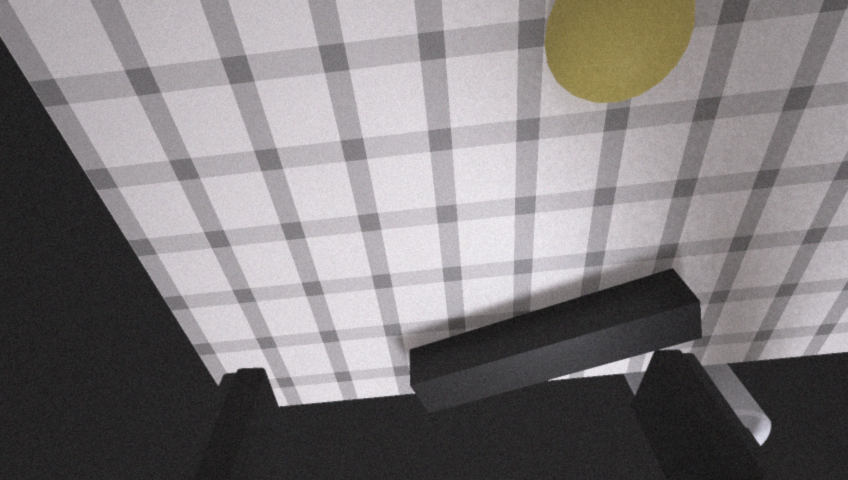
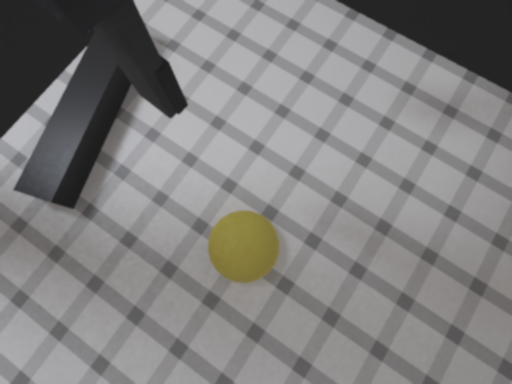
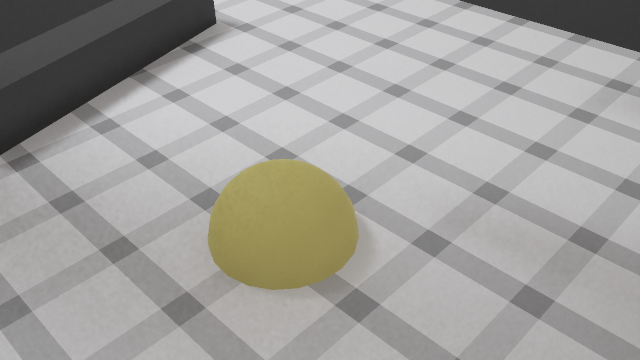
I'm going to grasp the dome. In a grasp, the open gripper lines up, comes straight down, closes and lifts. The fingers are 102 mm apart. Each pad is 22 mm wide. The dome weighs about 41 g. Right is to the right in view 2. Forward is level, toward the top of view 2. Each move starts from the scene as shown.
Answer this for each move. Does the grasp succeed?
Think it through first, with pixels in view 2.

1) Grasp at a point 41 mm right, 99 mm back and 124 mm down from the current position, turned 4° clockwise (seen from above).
Open fingertips: (252, 280) and (331, 191)
Their height above the table: 18 mm
Way in: a finger hits the dome at (240, 270).
Answer: No

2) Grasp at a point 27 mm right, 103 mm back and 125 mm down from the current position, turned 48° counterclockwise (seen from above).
Open fingertips: (266, 182) and (288, 301)
Their height above the table: 16 mm
Way in: clear.
The fingers overlap it by 10 mm from their tips.
They meet a corner or a slope.
That's too steep for friction to hold.
Answer: No
